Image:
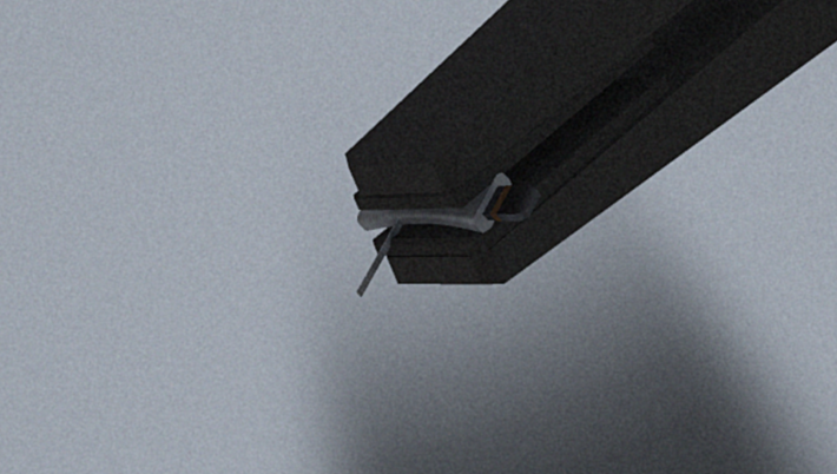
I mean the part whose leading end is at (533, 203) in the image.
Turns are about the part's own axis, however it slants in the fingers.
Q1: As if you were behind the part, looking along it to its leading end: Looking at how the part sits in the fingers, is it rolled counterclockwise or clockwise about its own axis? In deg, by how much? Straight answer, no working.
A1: clockwise, 23°
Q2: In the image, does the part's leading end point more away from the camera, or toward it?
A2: toward
